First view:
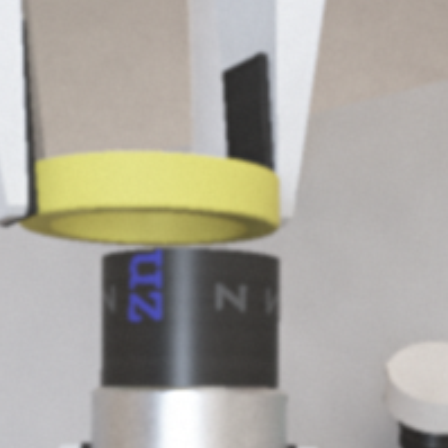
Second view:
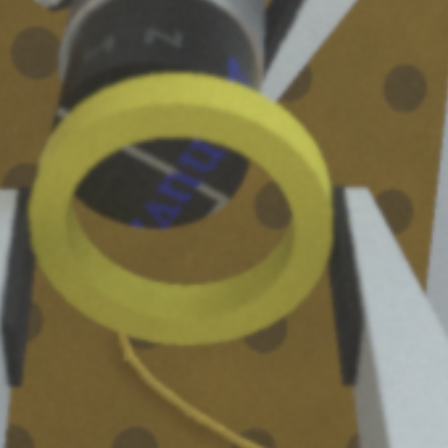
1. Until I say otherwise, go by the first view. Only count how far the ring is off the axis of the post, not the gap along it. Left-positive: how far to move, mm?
-5.0 mm
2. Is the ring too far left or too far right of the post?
left
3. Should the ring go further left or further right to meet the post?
right
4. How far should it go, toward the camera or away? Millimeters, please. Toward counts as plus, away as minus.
+1.4 mm
